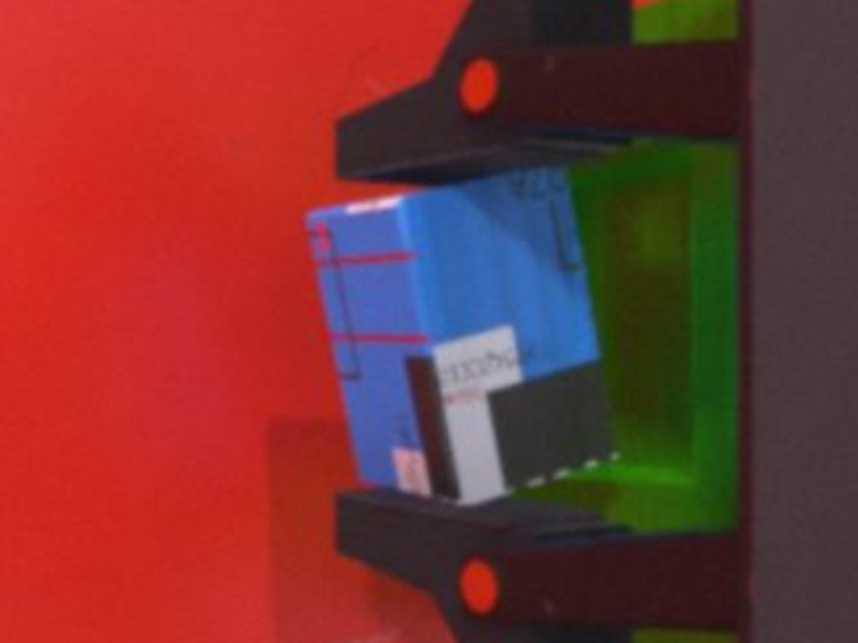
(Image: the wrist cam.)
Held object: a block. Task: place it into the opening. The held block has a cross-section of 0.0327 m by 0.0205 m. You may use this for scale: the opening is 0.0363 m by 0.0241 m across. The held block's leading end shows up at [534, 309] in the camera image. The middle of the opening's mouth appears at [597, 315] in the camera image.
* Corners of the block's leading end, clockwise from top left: [460, 183], [564, 166], [616, 448], [508, 433]
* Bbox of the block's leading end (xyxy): [460, 166, 616, 448]
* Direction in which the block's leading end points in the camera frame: [0.92, -0.23, 0.33]
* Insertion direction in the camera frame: [0.88, 0.05, 0.47]
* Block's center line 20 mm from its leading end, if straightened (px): [399, 297]
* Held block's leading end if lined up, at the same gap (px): [523, 309]
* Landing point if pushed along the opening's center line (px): [609, 315]
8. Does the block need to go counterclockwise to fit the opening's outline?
Yes
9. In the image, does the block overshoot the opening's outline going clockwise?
Yes.
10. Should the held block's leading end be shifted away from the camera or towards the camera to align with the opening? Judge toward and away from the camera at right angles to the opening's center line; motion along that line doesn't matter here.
Away
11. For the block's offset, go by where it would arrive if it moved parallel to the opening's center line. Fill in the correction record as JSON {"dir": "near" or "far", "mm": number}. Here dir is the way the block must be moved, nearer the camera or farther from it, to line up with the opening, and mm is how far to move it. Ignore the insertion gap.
{"dir": "far", "mm": 1.7}
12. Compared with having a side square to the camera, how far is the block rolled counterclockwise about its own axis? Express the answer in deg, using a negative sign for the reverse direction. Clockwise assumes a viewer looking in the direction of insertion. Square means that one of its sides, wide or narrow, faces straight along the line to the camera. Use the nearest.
-9
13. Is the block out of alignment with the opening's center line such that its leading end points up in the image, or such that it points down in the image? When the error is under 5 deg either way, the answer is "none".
Up
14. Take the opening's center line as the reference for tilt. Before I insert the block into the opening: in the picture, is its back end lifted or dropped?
Dropped
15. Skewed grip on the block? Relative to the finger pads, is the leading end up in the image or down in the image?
Up
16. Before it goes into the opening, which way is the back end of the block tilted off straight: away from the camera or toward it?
The back end is tilted 7° away from the camera.
